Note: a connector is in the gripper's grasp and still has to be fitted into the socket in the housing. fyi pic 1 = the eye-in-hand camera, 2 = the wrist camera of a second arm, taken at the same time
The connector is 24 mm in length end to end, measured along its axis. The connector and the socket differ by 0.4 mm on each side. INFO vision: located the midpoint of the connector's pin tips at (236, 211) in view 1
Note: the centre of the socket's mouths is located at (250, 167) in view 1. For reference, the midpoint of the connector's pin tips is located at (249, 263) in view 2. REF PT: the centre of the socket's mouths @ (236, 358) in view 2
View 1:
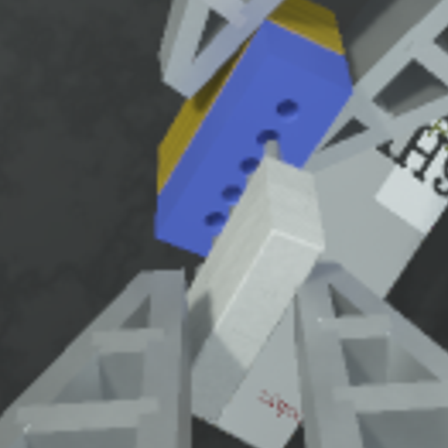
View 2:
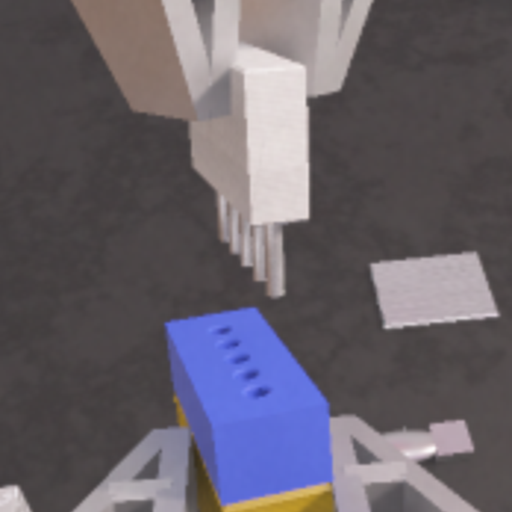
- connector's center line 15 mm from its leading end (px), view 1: (240, 283)
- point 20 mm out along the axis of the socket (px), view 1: (258, 262)
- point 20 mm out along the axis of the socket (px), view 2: (218, 194)
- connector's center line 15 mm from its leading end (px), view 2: (242, 134)
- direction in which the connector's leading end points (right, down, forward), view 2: [0.03, 0.91, 0.41]
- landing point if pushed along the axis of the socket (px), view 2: (258, 354)
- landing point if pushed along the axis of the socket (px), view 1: (233, 159)
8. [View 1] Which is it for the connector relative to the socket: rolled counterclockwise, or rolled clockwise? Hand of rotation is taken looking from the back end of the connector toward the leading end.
counterclockwise
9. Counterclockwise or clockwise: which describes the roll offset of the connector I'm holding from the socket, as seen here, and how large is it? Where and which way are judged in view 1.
Counterclockwise, 2°.
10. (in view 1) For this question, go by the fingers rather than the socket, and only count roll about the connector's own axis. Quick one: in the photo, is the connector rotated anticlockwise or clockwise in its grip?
It's rotated clockwise in its grip.
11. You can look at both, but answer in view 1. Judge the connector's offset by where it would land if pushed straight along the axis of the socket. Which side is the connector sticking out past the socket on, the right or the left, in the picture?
left
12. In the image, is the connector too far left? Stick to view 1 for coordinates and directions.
Yes
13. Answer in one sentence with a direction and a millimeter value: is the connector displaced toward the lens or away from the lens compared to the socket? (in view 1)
It is displaced 1 mm toward the lens.
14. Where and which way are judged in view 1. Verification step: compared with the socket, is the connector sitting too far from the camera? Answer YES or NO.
NO
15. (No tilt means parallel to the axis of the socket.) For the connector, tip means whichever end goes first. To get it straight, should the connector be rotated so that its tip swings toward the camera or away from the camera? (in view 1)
Toward the camera
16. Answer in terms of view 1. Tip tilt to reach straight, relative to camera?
4° toward the camera.
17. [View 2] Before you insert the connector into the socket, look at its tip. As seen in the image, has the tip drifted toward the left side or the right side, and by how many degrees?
The left side, 2 degrees
